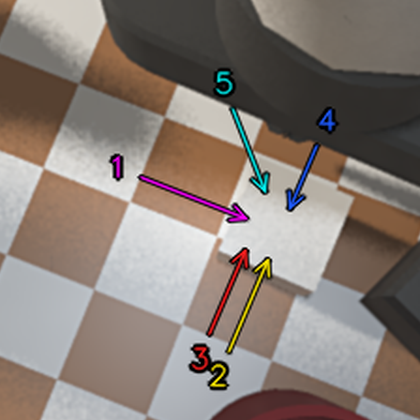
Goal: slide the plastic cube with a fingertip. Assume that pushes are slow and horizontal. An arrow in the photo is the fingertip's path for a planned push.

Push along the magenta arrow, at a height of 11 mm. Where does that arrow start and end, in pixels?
From (140, 177) to (246, 218)

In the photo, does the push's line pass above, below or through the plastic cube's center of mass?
Through it

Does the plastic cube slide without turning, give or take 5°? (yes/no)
yes
